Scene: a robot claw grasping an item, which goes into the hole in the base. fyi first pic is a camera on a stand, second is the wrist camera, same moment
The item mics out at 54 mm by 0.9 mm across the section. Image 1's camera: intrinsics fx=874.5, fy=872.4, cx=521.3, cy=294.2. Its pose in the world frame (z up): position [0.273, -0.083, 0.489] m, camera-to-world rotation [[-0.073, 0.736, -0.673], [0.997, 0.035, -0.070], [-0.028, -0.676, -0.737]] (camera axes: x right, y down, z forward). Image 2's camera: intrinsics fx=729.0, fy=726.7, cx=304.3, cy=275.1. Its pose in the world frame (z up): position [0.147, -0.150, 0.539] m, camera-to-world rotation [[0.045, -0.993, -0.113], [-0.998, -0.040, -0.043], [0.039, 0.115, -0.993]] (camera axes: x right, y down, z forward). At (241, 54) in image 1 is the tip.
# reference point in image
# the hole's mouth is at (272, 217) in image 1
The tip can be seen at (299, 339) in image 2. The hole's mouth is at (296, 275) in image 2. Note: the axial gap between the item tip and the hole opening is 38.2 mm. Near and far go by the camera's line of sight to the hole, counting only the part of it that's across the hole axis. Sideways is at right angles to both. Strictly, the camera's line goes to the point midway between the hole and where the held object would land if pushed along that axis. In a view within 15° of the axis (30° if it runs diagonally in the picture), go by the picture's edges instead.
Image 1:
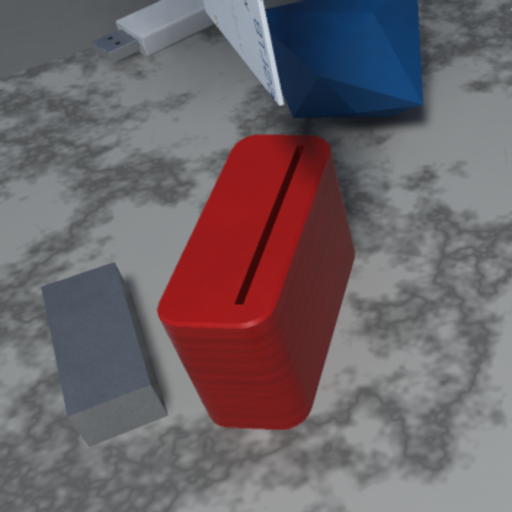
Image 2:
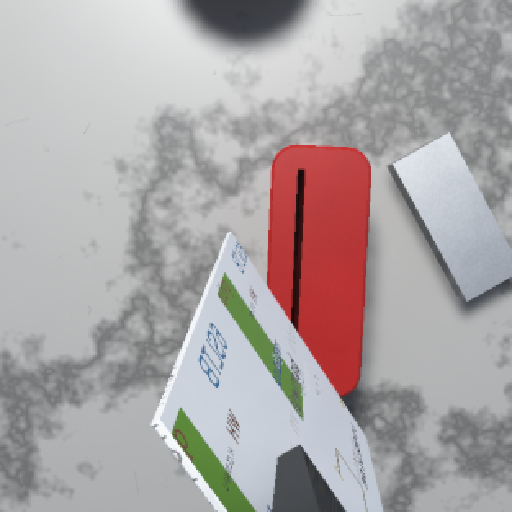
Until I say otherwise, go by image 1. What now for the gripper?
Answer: Swing the item's rear end 3.8 degrees to the left and 7.1 degrees toward the viewer, pivoting on its tip. Roll it 34.4 degrees clockwise, as seen from its rear end. Shift the item 4.1 mm to the left and 8.2 mm toward the viewer. Then push it straight in.
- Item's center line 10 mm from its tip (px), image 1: (230, 8)
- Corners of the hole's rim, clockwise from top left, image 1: (296, 146), (304, 146), (243, 303), (234, 303)
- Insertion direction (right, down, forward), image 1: [0.03, 0.68, 0.74]
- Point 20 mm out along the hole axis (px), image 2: (299, 285)
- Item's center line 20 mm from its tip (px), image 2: (301, 375)
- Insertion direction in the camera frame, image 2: [-0.04, -0.11, 0.99]
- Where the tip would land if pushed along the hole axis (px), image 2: (294, 309)
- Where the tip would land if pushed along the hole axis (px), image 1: (282, 192)
